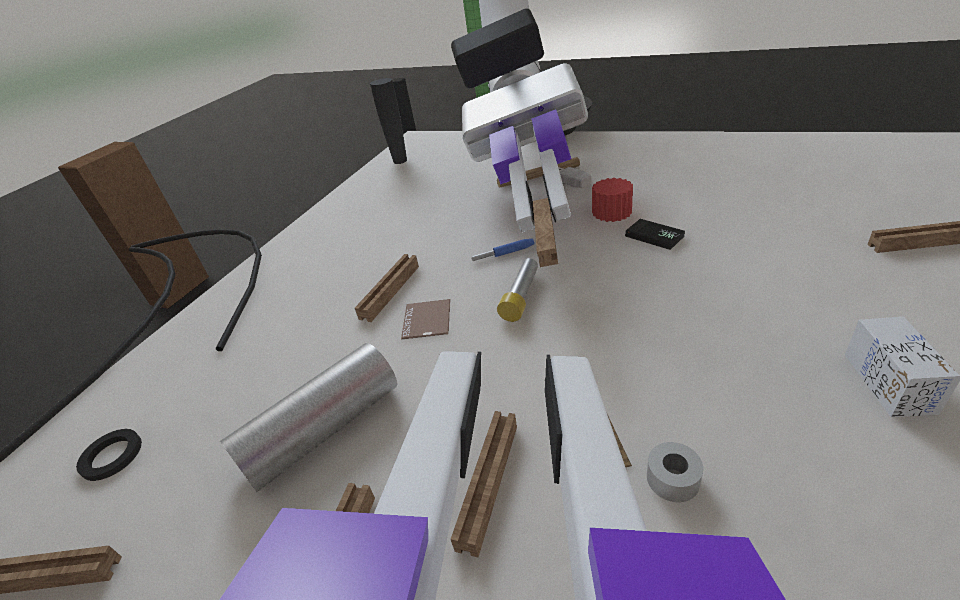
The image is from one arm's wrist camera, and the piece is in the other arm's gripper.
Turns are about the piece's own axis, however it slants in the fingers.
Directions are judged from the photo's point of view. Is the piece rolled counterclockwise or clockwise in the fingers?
clockwise
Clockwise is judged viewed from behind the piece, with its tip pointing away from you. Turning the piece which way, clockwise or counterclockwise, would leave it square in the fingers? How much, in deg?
clockwise, 8°
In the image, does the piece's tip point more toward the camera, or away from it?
toward
